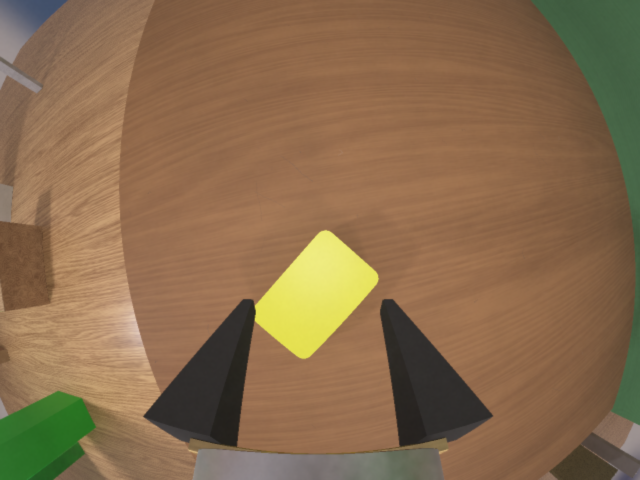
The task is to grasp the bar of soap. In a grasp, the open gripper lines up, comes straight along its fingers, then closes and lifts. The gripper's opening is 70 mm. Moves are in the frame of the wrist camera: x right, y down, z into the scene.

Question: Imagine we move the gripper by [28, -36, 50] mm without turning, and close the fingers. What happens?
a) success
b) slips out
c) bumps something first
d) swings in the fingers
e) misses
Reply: c
